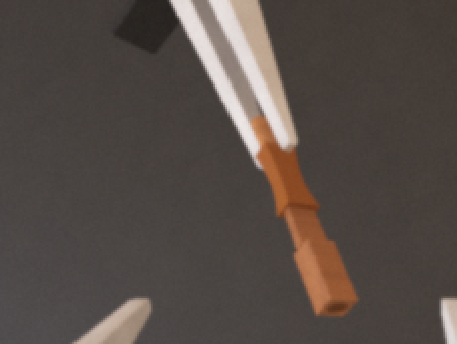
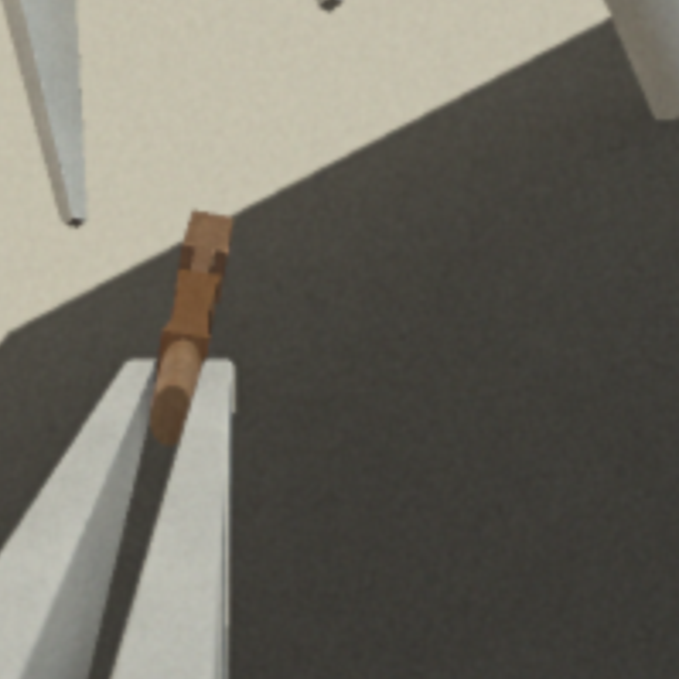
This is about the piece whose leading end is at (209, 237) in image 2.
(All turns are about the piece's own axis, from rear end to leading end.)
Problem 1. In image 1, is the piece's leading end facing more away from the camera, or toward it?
toward
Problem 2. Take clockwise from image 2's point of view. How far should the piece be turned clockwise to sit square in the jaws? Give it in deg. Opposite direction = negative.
-11
